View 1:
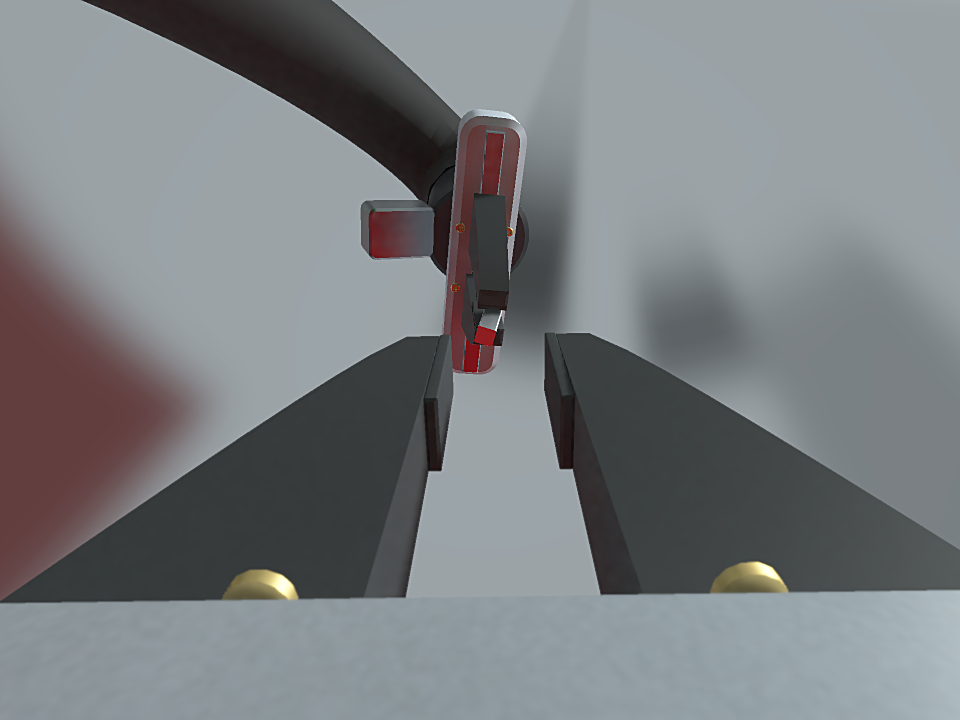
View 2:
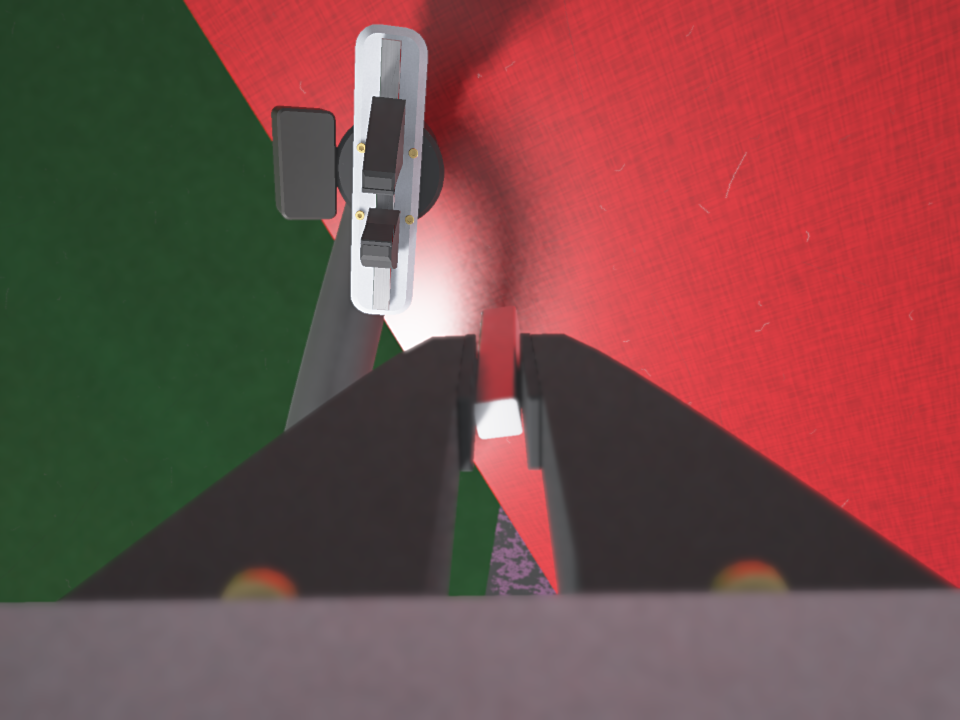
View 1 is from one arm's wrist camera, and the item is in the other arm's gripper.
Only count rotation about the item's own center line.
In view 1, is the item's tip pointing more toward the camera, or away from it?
Toward
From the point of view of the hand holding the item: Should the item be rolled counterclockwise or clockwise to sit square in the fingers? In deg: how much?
Clockwise, 9°
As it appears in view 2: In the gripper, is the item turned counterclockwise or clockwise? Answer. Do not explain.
Counterclockwise
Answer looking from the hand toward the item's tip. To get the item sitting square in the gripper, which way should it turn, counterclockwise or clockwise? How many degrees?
Clockwise, 9°
